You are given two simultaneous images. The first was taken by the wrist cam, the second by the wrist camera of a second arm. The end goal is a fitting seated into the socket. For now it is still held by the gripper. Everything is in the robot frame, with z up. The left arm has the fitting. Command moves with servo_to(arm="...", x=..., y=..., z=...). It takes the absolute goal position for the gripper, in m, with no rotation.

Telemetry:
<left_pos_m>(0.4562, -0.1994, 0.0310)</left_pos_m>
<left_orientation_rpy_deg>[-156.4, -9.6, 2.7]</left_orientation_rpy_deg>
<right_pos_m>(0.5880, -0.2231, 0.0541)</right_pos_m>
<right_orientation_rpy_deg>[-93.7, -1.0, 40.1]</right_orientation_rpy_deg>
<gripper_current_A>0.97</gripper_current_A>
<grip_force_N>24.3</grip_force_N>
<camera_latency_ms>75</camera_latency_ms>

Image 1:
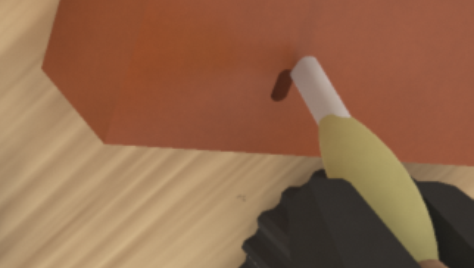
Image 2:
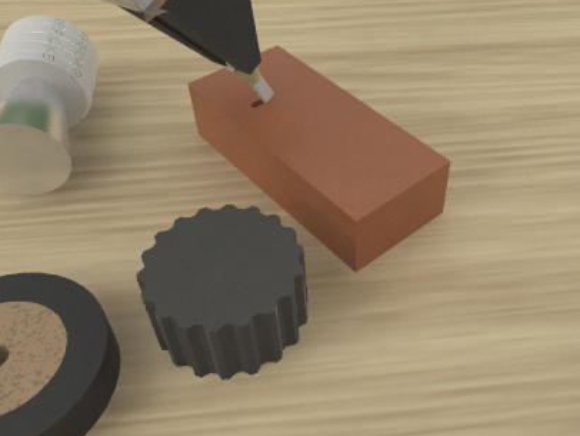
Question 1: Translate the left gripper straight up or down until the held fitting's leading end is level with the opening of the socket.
servo_to(arm="left", x=0.4562, y=-0.1994, z=0.0301)
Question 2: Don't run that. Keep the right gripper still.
servo_to(arm="right", x=0.5880, y=-0.2231, z=0.0541)
